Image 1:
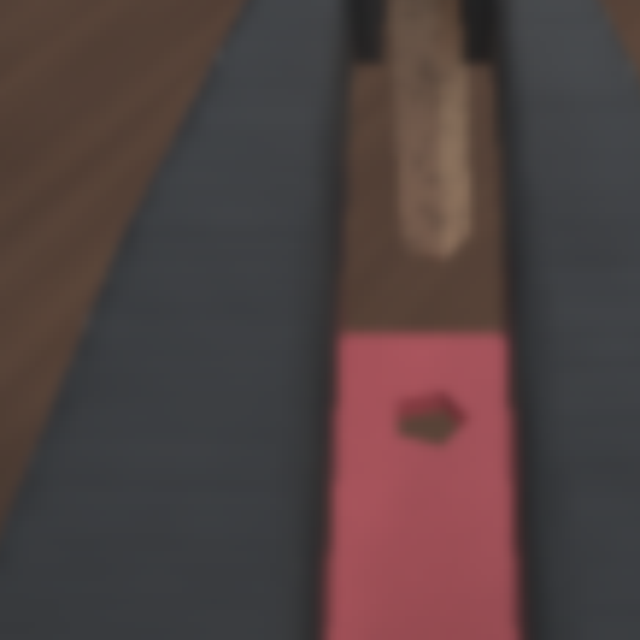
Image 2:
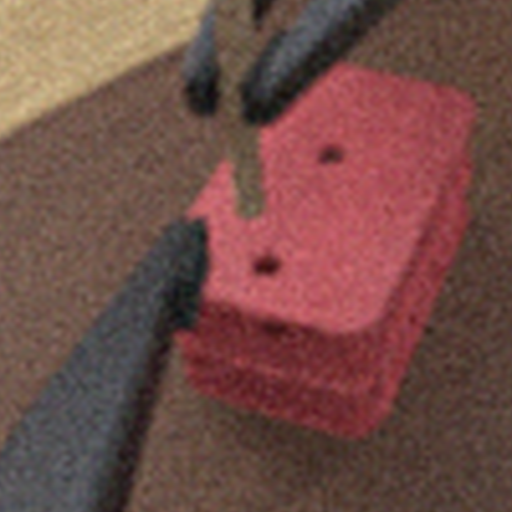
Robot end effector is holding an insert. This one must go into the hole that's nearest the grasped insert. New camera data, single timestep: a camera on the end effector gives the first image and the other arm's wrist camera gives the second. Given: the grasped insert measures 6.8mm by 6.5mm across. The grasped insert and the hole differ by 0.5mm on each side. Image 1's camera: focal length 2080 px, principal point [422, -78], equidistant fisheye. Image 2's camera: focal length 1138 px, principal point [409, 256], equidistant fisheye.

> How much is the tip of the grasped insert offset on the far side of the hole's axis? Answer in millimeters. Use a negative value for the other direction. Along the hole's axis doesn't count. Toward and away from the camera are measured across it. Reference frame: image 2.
-3.3
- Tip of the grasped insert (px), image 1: [432, 237]
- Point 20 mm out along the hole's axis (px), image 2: [258, 201]
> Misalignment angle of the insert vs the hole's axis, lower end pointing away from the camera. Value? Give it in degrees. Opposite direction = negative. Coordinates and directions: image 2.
1
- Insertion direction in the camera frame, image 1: [0.00, 0.85, 0.53]
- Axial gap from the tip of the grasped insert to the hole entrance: 20.6 mm
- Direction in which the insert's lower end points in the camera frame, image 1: [0.03, 0.85, 0.53]
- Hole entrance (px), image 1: [429, 418]
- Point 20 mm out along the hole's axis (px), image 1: [429, 269]
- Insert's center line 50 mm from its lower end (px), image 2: [232, 19]
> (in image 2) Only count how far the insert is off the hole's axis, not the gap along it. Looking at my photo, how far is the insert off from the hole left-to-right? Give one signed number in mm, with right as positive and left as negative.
-2.1 mm
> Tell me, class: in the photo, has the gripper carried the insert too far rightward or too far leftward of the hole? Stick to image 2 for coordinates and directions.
It has carried it too far leftward.
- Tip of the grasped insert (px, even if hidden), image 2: [249, 212]
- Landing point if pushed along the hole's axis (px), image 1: [432, 390]
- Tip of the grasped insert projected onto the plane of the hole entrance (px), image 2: [258, 277]
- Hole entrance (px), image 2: [266, 265]
